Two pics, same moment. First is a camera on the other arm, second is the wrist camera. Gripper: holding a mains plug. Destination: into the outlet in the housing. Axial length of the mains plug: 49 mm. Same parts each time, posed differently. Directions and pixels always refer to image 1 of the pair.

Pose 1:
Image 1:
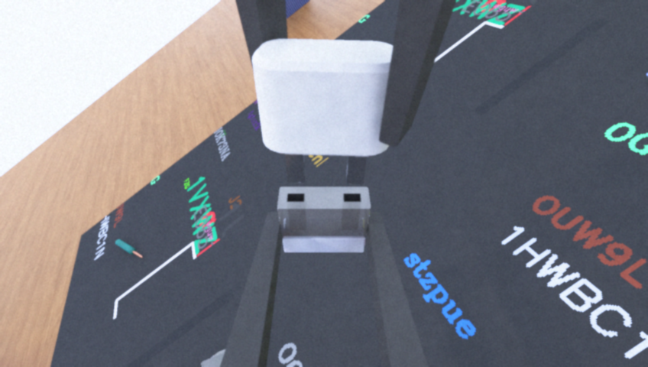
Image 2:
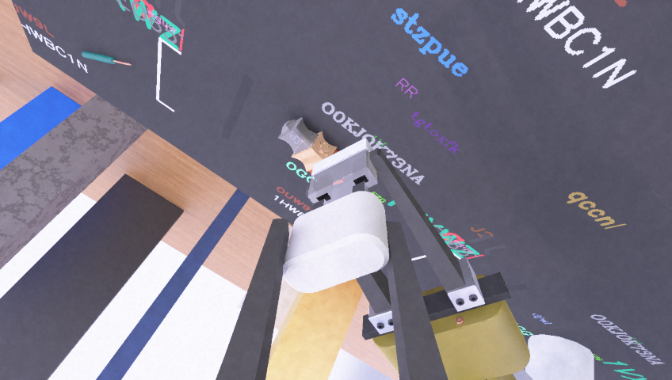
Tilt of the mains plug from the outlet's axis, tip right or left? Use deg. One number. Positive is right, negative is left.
-1
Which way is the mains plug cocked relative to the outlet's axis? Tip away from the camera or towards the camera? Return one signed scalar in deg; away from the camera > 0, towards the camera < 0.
-3
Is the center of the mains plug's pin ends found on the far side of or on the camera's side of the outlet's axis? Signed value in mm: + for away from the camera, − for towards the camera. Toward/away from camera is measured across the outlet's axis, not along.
2

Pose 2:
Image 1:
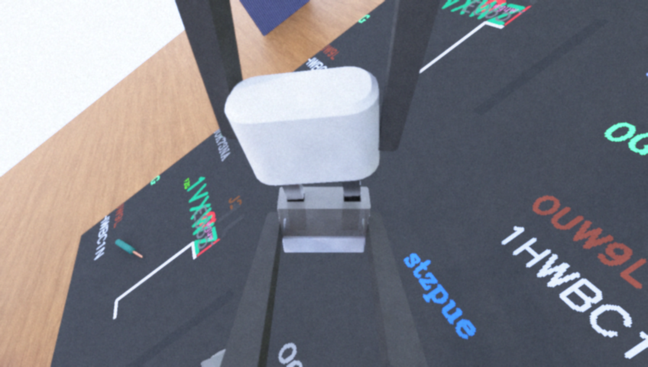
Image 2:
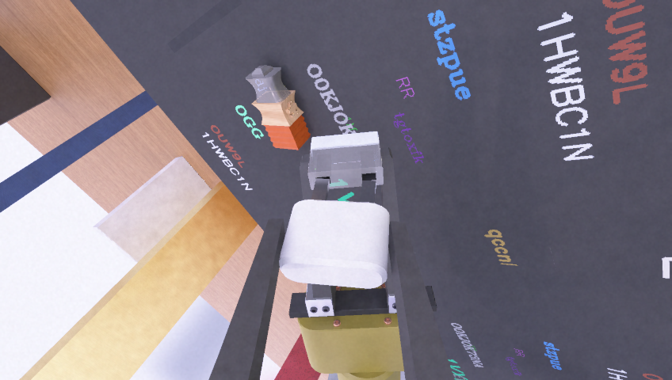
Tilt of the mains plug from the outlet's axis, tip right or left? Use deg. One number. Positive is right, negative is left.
8
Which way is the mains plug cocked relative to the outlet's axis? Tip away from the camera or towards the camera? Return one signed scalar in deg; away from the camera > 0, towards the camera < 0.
7
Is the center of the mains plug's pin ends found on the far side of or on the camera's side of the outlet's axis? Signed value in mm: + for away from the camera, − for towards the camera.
0
